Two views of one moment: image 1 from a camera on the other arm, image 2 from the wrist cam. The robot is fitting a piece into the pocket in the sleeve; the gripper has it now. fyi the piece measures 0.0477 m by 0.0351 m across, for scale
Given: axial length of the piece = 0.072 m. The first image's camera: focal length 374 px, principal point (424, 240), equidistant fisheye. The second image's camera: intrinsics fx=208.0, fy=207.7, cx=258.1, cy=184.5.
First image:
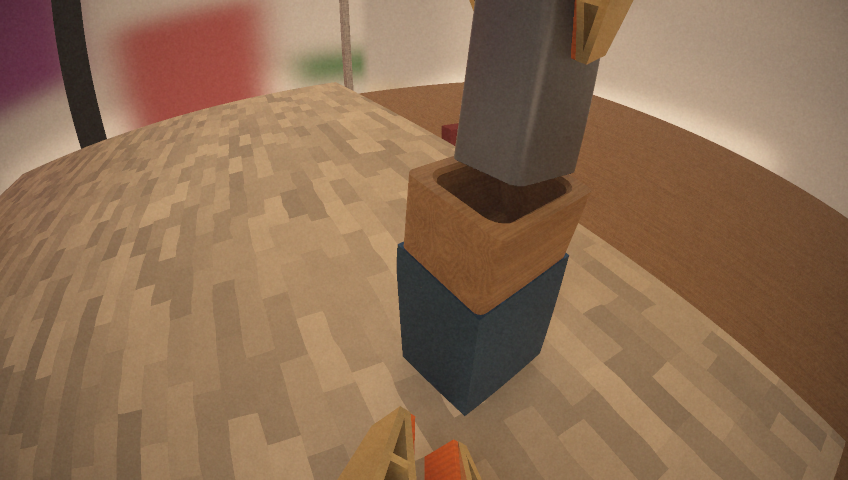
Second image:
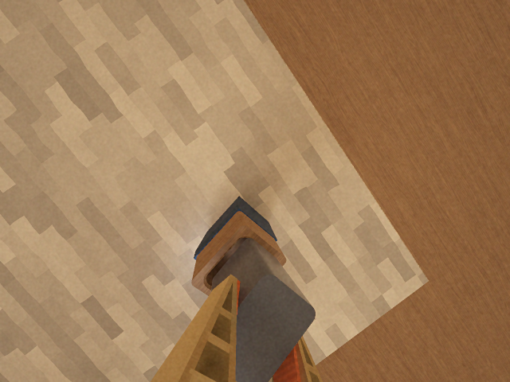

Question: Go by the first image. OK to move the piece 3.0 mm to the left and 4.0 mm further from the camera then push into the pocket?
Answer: Not yet. That move goes the wrong way. Swing the piece's rear end 2° to the right and 10° nearer to the camera, pivoting on its leading end. Shift the piece 3.0 mm to the left and 4.0 mm nearer to the camera. Then push it straight in.
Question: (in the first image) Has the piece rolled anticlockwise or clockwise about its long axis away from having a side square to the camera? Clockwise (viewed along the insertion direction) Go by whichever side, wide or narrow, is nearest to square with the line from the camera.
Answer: clockwise
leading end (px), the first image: (517, 164)
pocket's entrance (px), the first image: (506, 179)
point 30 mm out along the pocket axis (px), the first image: (521, 114)
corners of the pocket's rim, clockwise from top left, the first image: (430, 174), (509, 148), (573, 186), (500, 224)
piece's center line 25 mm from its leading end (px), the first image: (528, 106)
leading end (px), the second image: (245, 271)
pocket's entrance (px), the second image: (240, 271)
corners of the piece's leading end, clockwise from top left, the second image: (248, 235), (280, 261), (242, 308), (209, 282)
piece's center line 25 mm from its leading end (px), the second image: (249, 285)
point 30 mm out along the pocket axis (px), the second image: (244, 295)
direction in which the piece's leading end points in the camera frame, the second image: [-0.17, 0.01, 0.99]
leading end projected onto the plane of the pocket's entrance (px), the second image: (244, 267)
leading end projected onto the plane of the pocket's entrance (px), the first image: (514, 177)
